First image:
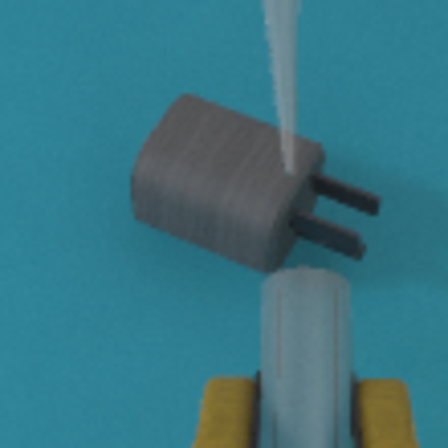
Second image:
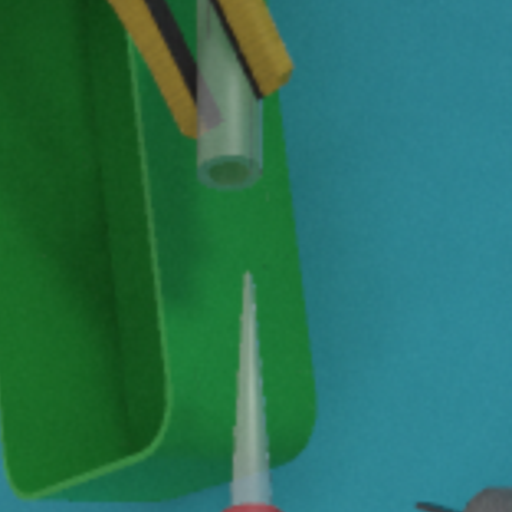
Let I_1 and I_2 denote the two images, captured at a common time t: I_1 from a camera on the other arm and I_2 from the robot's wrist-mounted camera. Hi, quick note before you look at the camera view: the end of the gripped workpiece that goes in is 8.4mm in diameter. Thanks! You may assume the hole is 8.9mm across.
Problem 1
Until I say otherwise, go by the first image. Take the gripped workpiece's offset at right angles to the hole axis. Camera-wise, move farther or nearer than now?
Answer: Nearer
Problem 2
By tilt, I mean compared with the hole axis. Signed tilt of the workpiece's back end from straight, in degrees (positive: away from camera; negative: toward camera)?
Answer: -2.8°
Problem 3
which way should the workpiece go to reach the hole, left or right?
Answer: right
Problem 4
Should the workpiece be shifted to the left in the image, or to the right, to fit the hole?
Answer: It should be shifted to the right.
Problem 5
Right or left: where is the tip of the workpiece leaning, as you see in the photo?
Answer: right
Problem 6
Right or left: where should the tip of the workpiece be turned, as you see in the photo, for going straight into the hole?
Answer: left
